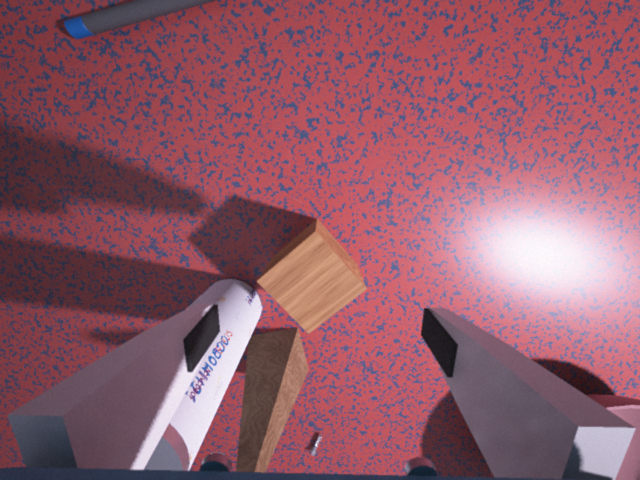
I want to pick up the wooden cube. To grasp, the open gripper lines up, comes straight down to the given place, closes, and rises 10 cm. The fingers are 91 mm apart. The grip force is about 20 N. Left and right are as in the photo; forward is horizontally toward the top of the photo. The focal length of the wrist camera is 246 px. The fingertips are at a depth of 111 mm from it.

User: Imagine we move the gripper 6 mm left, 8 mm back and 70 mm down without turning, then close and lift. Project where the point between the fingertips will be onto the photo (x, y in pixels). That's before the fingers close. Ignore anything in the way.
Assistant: (313, 276)

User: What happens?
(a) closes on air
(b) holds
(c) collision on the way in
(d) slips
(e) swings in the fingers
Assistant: b
